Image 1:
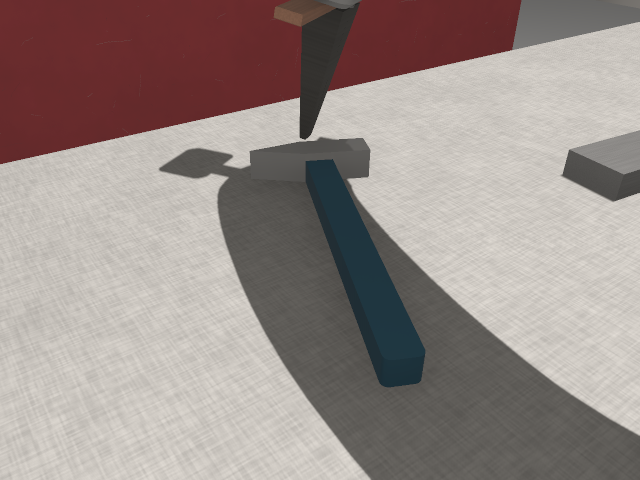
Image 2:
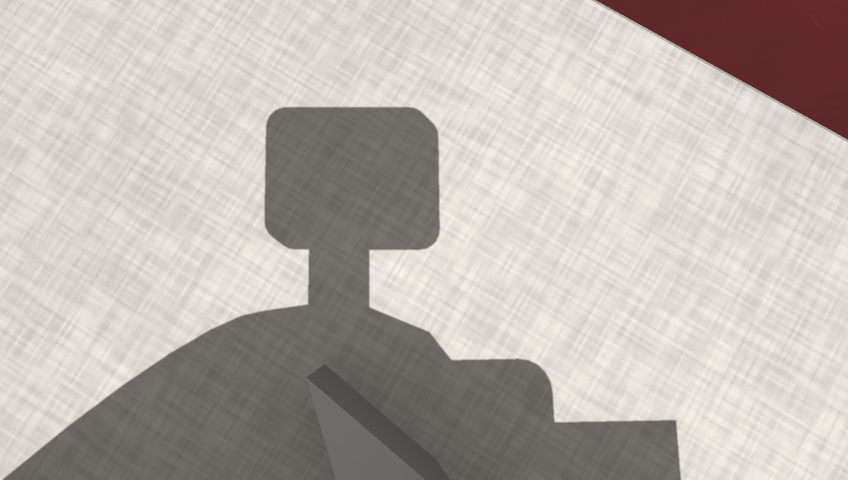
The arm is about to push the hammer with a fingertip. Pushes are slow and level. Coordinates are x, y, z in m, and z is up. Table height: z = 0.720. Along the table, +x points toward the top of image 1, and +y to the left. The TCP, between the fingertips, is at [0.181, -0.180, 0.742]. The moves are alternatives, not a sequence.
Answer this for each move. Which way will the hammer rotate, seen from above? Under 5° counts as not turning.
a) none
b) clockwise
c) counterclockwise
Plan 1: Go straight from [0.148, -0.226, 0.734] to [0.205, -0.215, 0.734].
c
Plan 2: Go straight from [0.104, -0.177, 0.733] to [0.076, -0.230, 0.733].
c
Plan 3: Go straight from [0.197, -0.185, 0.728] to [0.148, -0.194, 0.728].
a
